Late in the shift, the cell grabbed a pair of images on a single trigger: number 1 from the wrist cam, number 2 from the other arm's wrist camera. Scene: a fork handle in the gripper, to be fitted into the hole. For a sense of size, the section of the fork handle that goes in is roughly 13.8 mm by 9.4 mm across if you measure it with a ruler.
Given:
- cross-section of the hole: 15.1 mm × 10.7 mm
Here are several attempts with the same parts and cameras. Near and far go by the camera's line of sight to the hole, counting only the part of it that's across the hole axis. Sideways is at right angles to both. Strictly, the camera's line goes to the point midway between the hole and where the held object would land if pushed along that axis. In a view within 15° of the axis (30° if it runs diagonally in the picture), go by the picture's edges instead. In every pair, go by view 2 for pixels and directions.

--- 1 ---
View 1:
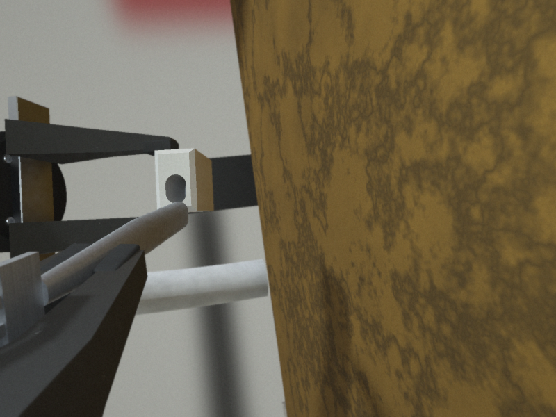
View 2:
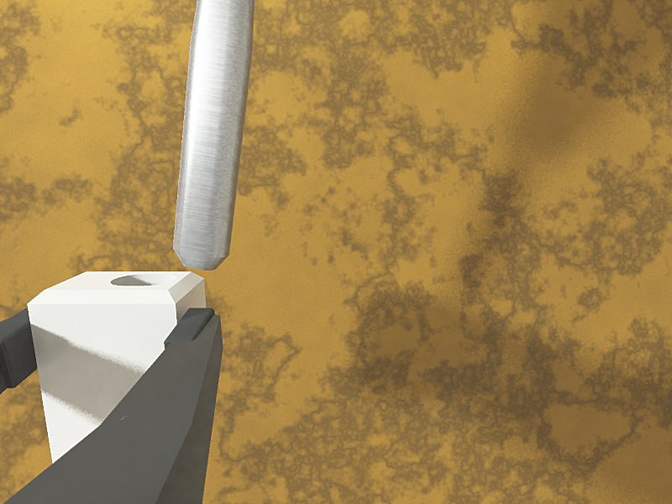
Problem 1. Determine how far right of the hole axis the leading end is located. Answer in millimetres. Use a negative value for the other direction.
13.3
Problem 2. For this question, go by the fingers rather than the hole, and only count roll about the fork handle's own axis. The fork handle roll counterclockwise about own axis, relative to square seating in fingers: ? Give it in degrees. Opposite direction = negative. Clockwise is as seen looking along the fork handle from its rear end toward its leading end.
0
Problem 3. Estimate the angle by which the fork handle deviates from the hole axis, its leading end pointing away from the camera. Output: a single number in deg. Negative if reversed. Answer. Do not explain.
4
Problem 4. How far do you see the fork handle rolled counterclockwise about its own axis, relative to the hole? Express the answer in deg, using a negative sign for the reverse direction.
-4
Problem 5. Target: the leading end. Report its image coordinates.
(200, 266)
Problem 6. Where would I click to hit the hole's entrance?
(143, 279)
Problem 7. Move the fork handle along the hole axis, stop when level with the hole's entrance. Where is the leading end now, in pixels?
(200, 276)
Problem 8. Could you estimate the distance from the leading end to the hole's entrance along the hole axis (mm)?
2.7 mm

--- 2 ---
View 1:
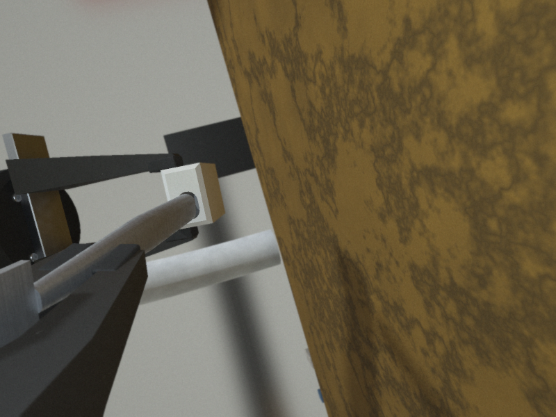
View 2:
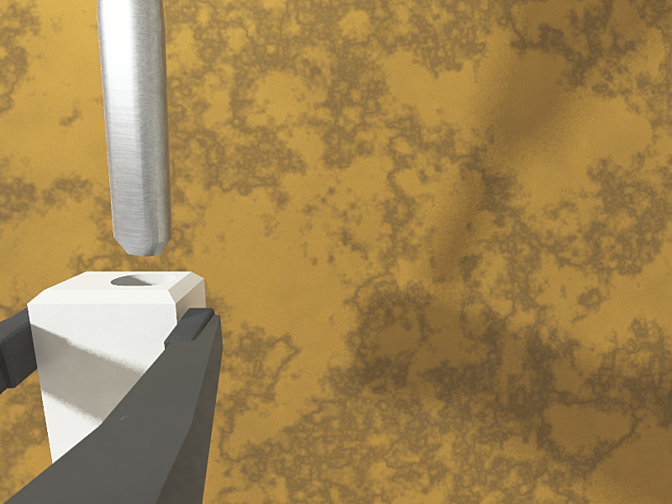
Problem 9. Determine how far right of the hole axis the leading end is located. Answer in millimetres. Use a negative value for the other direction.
0.7
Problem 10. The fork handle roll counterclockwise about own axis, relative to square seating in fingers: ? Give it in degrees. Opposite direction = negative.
0
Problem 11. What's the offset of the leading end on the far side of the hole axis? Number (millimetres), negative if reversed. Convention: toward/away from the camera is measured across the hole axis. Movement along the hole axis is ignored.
1.9
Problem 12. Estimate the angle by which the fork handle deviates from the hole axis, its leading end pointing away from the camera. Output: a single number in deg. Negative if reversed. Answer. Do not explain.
6
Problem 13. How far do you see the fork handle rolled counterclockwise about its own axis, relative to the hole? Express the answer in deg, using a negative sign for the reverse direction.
-11
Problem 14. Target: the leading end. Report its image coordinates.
(144, 252)
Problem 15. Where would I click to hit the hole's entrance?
(143, 279)
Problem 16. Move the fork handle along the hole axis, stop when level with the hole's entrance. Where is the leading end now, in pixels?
(146, 277)
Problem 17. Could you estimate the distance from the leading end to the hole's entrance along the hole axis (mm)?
6.5 mm

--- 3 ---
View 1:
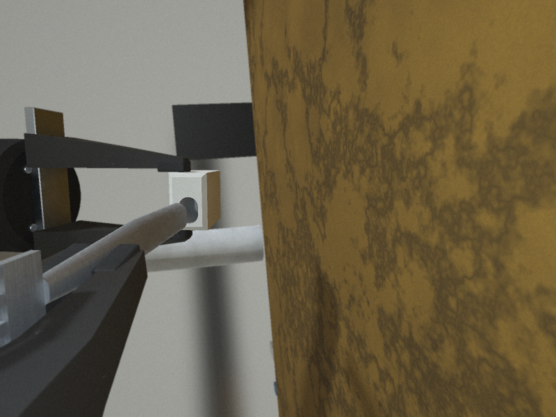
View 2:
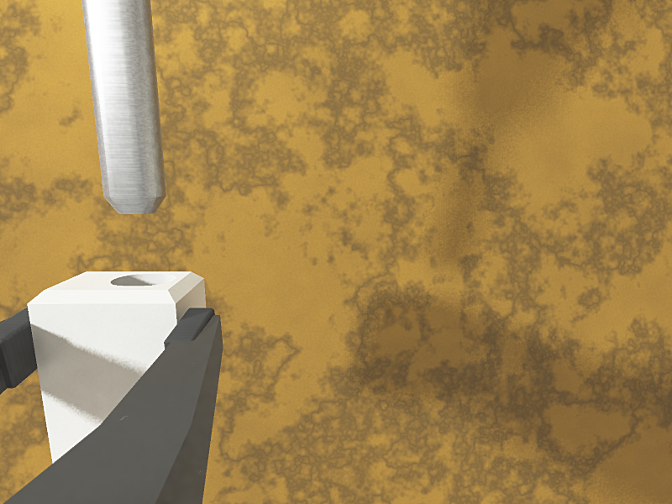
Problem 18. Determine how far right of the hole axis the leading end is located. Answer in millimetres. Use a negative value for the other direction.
0.0
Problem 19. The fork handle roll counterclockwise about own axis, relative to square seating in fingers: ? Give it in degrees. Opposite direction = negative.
0
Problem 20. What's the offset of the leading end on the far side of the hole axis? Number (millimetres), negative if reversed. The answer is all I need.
0.0
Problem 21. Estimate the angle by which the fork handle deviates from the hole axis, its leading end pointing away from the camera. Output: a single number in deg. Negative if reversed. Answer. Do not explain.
0
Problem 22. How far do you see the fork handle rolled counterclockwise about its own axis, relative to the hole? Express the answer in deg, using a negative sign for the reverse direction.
0
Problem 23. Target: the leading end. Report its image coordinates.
(137, 212)
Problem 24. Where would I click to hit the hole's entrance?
(143, 279)
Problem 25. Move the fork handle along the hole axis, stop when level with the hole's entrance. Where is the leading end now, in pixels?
(143, 279)
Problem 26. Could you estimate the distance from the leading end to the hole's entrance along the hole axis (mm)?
16.5 mm

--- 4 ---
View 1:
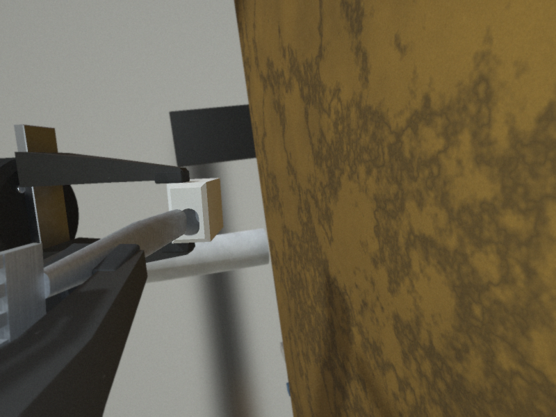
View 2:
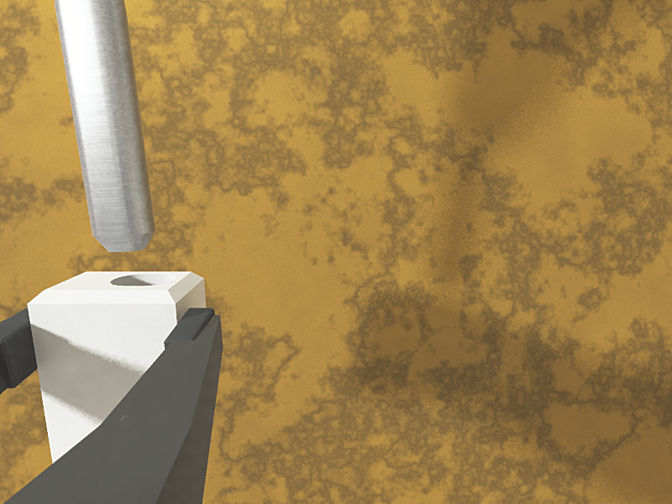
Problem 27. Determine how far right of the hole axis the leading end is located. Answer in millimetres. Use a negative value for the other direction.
-2.9
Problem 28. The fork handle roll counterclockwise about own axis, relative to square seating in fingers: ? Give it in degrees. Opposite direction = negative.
0
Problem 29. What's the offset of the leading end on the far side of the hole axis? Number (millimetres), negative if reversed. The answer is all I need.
-1.6
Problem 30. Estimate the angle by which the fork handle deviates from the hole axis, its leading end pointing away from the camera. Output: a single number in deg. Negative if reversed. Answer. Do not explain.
-1
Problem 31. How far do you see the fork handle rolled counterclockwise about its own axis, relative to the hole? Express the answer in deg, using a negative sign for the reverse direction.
-3
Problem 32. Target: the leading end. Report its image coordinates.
(127, 249)
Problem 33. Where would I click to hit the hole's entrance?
(143, 279)
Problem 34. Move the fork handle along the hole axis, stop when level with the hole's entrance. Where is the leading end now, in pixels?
(130, 282)
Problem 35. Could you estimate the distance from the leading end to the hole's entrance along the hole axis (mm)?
8.2 mm
